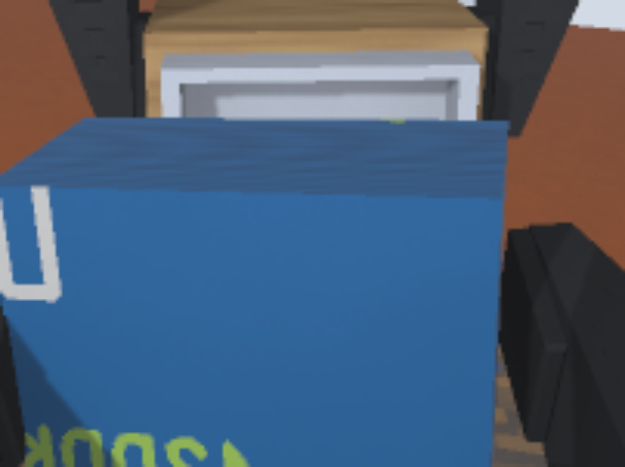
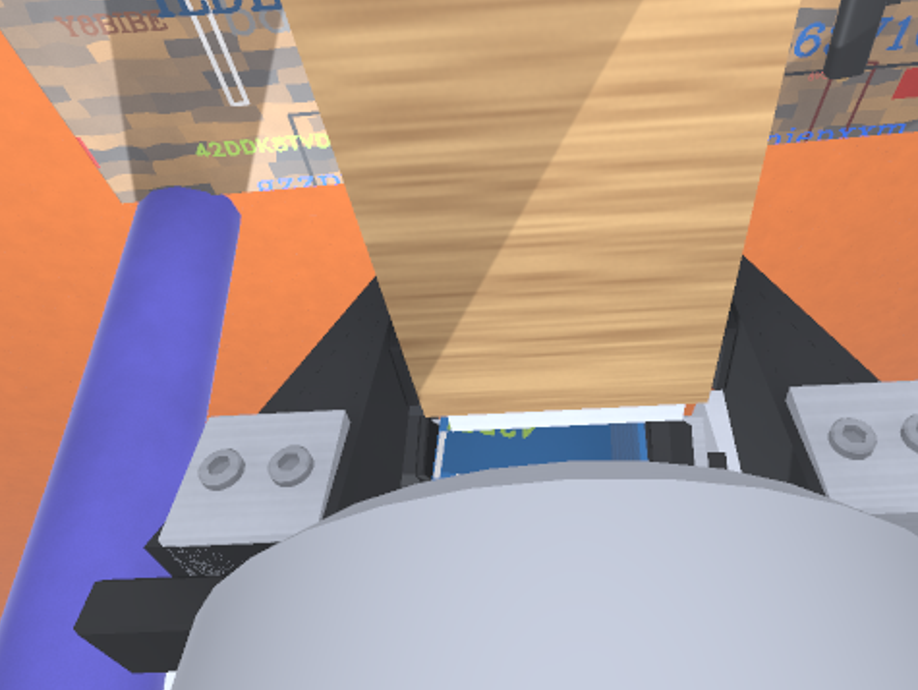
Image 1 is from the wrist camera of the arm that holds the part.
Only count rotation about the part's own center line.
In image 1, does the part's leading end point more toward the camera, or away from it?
away
